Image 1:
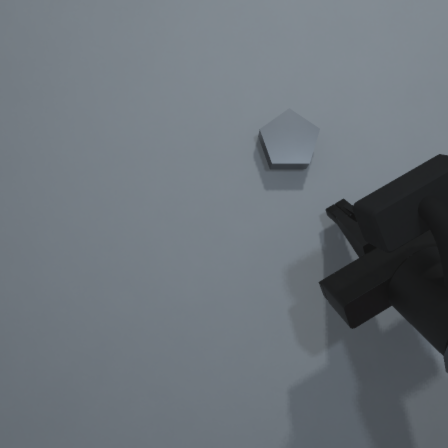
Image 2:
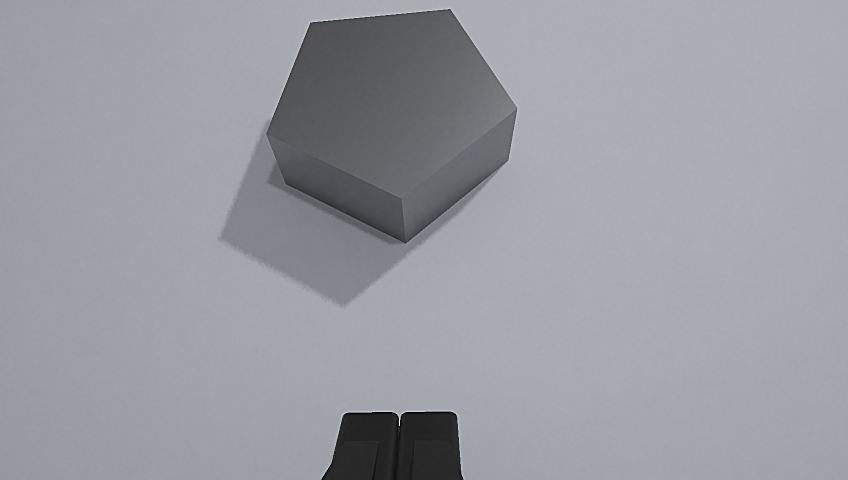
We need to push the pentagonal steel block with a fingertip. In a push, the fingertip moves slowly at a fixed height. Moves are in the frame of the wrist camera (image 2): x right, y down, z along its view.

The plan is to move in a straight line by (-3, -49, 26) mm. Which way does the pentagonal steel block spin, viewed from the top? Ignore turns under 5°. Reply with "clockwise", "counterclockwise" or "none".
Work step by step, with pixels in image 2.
The push goes from (400, 432) to (390, 145).
In image 2, it goes mostly up.
The center of mass is at (391, 117). Projected to the push's height, it's at (390, 104).
The push's line passes through the center of mass.
Pushing up, through the center of mass, slides it with almost no turn.
Answer: none
